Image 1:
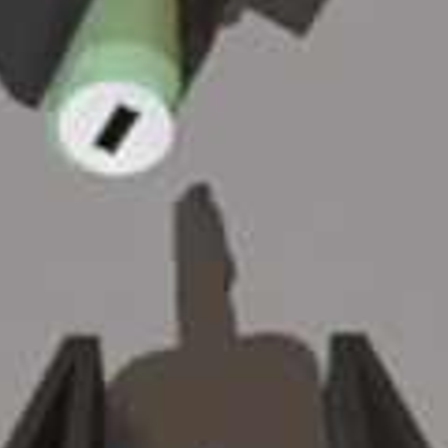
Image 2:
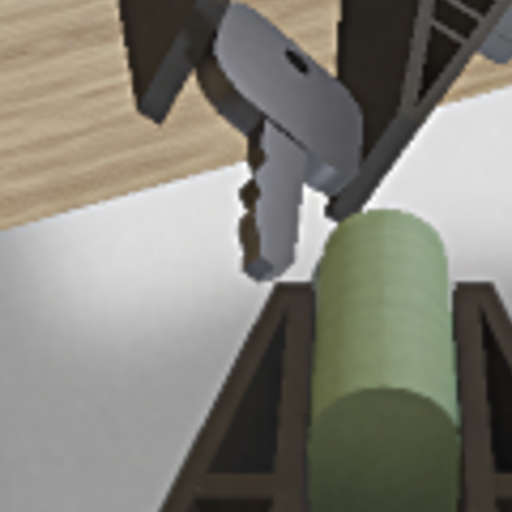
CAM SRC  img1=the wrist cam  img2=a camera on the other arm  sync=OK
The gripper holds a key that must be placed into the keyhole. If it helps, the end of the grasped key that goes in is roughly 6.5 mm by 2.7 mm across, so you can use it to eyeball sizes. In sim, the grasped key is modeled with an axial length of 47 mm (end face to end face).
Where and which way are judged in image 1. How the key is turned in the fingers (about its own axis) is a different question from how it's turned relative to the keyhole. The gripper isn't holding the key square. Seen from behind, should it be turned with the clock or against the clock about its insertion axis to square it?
It should be turned with the clock.

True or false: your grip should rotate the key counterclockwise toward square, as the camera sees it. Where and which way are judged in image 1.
False

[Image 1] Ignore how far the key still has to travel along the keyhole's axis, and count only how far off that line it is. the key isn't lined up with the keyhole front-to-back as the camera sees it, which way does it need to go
forward, toward the camera

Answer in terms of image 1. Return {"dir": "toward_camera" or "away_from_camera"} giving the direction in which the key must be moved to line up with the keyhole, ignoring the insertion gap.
{"dir": "toward_camera"}

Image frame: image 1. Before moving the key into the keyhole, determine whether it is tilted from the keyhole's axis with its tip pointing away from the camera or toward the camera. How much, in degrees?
1° away

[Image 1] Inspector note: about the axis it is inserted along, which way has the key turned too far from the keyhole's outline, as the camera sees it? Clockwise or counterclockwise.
clockwise

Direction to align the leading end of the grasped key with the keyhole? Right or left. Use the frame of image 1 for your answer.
Left

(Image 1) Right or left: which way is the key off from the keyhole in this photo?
It's off to the right.
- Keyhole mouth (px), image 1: [116, 129]
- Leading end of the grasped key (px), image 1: [202, 192]
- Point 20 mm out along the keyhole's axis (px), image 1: [115, 255]
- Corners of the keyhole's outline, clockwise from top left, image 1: [118, 101], [143, 112], [114, 156], [90, 145]
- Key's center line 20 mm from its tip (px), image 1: [209, 319]
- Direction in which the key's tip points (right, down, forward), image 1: [-0.05, -0.82, 0.58]
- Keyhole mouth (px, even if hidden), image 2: [376, 289]
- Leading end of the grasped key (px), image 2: [258, 269]
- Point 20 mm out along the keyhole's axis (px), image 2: [377, 181]
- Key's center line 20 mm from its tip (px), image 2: [273, 164]
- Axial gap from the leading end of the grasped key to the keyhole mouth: 3.7 mm
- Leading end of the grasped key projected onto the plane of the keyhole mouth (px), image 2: [255, 291]
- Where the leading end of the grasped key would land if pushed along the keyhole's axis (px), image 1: [201, 170]
